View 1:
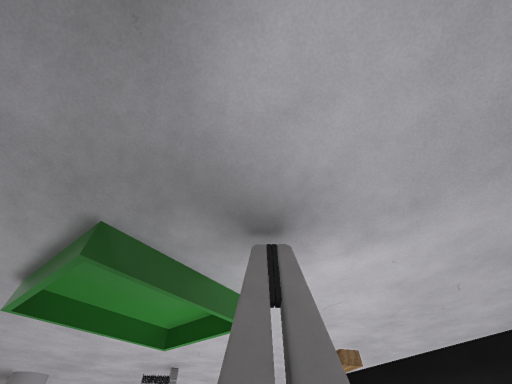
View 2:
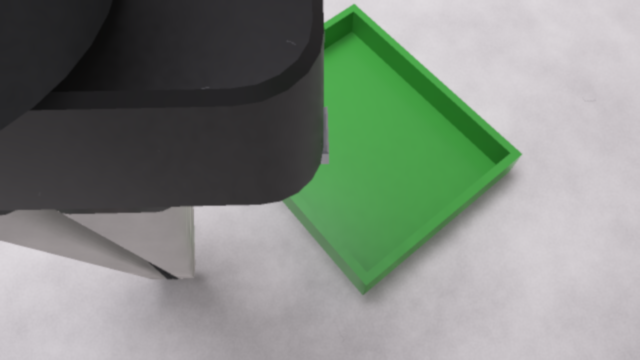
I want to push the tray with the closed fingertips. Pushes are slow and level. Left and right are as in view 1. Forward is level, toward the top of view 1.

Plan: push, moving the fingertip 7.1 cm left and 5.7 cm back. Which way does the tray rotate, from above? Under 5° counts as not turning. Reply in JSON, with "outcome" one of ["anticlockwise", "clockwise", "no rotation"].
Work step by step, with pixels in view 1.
The push goes from [271, 247] to [161, 298].
In view 1, it goes mostly left.
The center of mass is at [143, 299]. Projected to the push's height, it's at [142, 303].
The push's line passes through the center of mass.
Pushing left, through the center of mass, slides it with almost no turn.
Answer: {"outcome": "no rotation"}

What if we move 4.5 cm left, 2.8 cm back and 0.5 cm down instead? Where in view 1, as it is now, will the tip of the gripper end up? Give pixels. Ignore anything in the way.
[193, 269]
